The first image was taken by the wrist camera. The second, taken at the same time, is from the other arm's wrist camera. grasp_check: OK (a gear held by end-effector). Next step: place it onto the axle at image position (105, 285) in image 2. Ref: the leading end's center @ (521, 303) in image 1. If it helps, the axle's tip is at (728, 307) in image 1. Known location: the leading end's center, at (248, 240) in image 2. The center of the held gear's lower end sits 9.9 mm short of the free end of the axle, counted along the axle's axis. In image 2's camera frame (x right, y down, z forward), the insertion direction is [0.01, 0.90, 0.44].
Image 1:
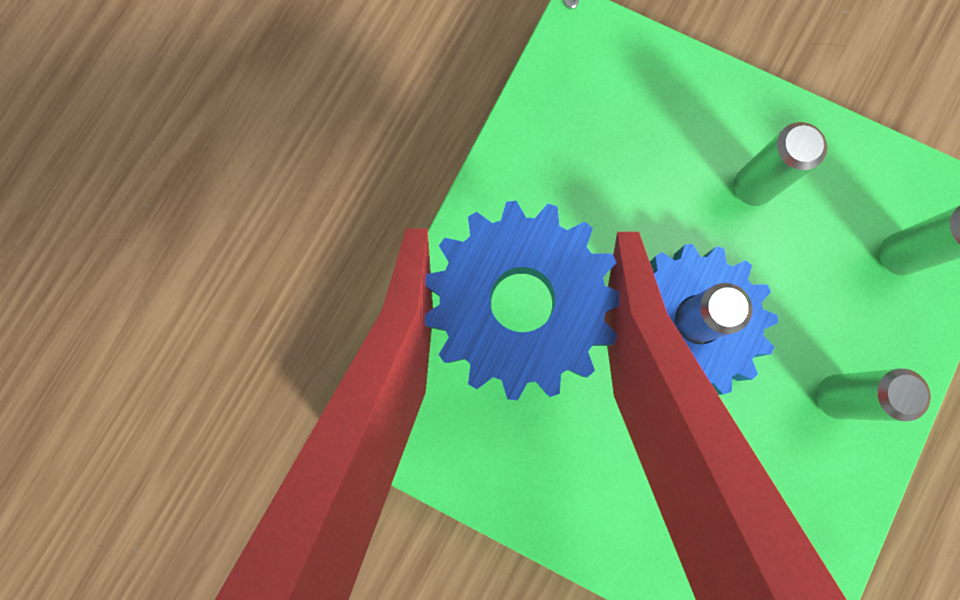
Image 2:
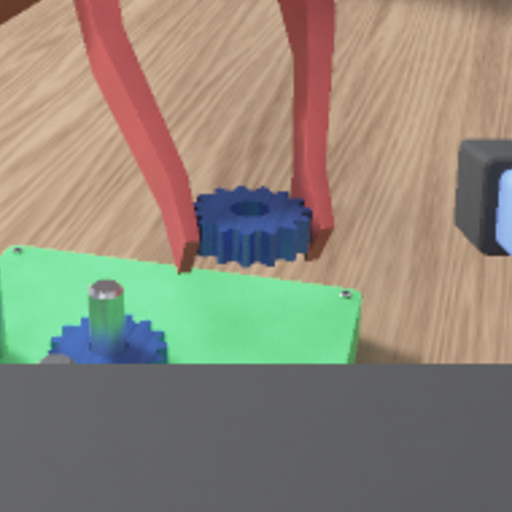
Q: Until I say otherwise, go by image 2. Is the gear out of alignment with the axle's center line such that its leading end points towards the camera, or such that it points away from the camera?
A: towards
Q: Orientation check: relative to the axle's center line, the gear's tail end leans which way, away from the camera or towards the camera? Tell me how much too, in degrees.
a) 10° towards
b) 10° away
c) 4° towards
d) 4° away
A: d
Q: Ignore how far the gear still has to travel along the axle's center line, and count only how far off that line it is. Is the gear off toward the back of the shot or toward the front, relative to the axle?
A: Toward the back
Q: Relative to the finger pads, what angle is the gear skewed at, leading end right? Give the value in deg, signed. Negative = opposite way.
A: -1
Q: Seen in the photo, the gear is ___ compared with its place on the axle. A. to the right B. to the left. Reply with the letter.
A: A
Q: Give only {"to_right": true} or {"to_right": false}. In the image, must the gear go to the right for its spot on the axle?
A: {"to_right": false}
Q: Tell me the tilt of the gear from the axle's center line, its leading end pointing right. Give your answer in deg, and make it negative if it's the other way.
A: -1
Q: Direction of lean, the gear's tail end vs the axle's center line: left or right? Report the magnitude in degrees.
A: right, 1°
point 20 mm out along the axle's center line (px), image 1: (763, 292)
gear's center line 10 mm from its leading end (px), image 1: (522, 299)
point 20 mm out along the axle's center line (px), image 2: (102, 226)
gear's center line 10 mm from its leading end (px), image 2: (249, 210)
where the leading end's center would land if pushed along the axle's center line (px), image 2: (248, 268)
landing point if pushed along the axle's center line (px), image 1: (519, 310)
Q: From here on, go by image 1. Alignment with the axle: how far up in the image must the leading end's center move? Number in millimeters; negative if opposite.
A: +0.6
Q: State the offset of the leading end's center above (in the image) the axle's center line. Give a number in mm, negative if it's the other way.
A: -0.6
